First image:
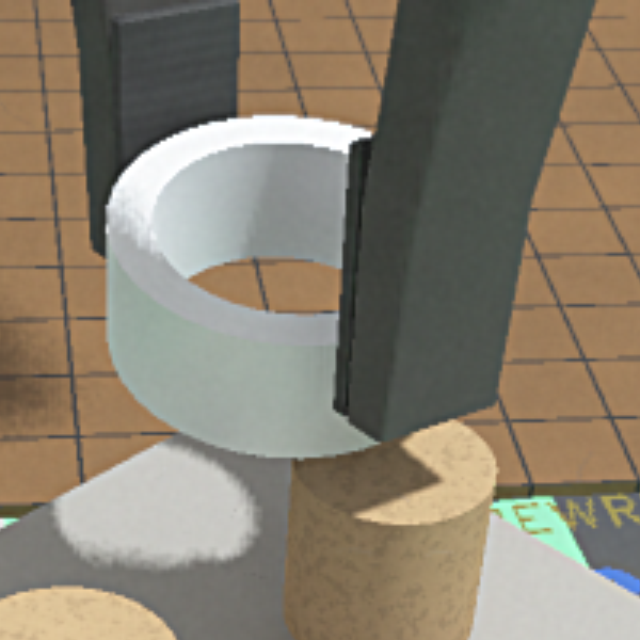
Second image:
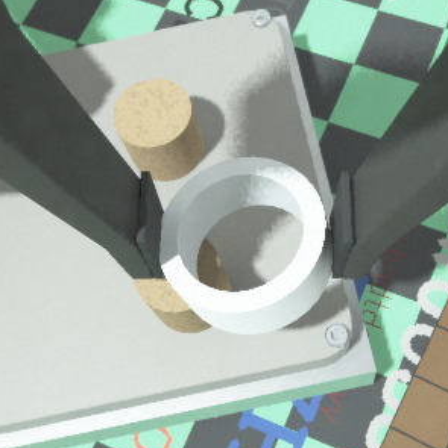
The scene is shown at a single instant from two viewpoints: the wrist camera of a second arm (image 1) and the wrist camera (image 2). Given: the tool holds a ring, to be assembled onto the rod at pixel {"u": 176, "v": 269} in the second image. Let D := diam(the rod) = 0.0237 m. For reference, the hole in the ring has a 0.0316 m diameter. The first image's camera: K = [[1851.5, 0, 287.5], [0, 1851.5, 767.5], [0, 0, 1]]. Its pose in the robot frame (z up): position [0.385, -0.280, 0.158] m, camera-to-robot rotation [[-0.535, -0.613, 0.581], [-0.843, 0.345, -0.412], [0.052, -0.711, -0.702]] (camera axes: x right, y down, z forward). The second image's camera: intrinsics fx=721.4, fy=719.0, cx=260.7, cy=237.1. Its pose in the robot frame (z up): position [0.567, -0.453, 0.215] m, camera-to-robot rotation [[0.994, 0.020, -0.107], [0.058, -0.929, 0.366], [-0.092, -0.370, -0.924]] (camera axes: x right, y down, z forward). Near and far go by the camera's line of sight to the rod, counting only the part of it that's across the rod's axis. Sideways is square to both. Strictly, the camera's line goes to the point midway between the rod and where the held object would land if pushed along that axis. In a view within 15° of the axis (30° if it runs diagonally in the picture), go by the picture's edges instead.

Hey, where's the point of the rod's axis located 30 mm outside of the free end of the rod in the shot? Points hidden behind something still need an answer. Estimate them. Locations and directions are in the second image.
(150, 227)

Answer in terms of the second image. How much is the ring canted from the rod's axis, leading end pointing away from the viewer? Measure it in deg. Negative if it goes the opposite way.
-6.4

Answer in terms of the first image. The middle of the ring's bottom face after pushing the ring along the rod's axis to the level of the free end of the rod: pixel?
(280, 375)

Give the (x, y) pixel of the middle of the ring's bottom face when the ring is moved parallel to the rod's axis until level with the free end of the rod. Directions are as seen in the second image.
(256, 264)

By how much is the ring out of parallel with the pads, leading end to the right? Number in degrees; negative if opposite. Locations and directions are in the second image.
12.2

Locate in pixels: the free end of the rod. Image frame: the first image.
(394, 462)

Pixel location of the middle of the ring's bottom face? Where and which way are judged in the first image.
(282, 339)

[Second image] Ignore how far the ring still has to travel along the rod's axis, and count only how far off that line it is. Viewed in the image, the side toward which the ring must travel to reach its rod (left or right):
Left

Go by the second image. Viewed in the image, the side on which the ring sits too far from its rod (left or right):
Right

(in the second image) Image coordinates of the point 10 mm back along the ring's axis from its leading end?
(245, 242)

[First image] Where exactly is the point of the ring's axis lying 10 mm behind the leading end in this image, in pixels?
(287, 271)

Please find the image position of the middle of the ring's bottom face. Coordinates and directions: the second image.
(254, 258)

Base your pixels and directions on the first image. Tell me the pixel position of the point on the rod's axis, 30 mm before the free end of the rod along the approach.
(421, 224)

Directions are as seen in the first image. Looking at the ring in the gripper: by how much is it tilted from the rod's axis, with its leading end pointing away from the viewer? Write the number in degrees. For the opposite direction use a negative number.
7.9

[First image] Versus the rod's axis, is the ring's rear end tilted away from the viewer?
No

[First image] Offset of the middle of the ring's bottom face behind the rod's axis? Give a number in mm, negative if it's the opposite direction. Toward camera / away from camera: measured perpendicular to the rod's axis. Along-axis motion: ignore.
16

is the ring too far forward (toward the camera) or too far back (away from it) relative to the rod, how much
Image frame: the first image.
too far back, 16 mm
